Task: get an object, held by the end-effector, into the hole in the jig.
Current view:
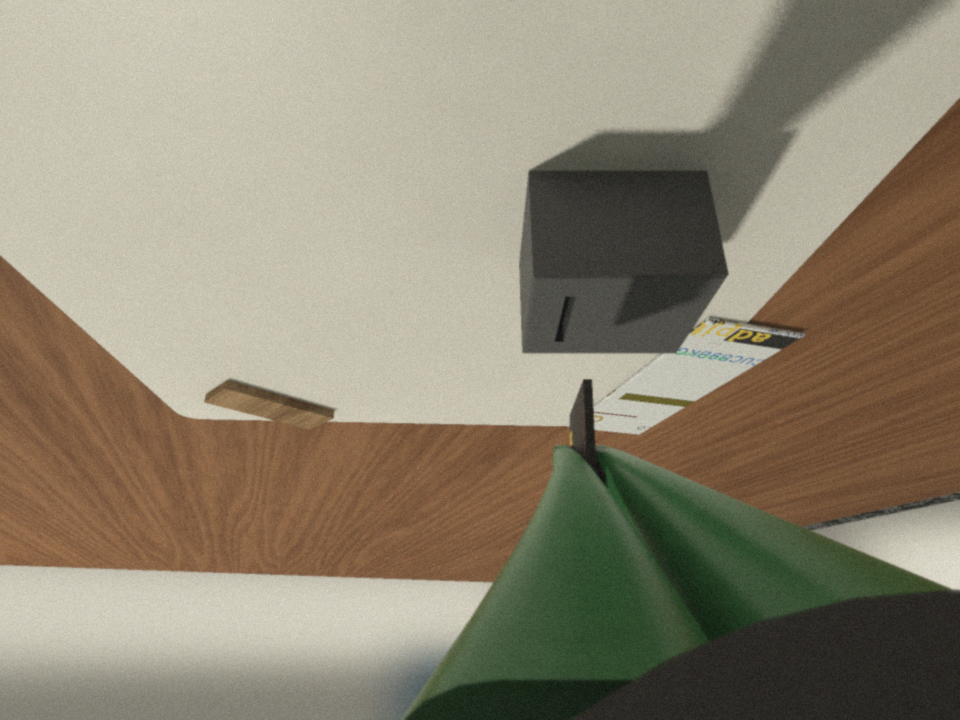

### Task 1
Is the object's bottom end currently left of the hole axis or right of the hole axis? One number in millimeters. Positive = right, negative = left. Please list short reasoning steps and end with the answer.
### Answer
Leading end at (579,398), hole at (564,320)
Gap along the axis ≈ 22.2 mm
Pushed straight in, it lands at (574,319)
Its miss has a component of 9.9 px right
Scale that way ≈ 3.84 px/mm
Offset = 9.9 / 3.84 = 2.6 mm
Answer: 2.6

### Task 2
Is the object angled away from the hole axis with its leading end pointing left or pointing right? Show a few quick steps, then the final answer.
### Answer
Leading end at (579,398)
10 mm back along its center line: (581,436)
If it were straight, that would be at (582,436)
The difference has a component of 1.4 px left
At about 4.21 px/mm, that's 1.4 / 4.21 = 0.3 mm
Its tail end leans asin(0.3 / 10) = 2° that way, so its leading end points right
Answer: Right

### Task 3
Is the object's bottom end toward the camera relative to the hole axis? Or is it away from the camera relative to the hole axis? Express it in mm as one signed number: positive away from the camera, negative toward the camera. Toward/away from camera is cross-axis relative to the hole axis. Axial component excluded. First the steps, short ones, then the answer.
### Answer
Leading end at (579,398), hole at (564,320)
Gap along the axis ≈ 22.2 mm
Pushed straight in, it lands at (574,319)
Its miss has a component of 0.6 px toward the camera
Scale that way ≈ 1.83 px/mm
Offset = 0.6 / 1.83 = 0.3 mm
Answer: -0.3

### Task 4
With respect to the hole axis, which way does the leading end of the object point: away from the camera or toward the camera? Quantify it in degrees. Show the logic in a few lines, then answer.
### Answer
Leading end at (579,398)
10 mm back along its center line: (581,436)
If it were straight, that would be at (582,436)
The difference has a component of 0.1 px toward the camera
At about 1.29 px/mm, that's 0.1 / 1.29 = 0.1 mm
Its tail end leans asin(0.1 / 10) = 1° that way, so its leading end points away from the camera
Answer: Away, 1 deg
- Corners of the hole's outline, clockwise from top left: (565,296), (575,296), (563,342), (554,342)
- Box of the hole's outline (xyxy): [554, 296, 575, 342]
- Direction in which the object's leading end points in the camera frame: [0.04, -0.90, 0.43]
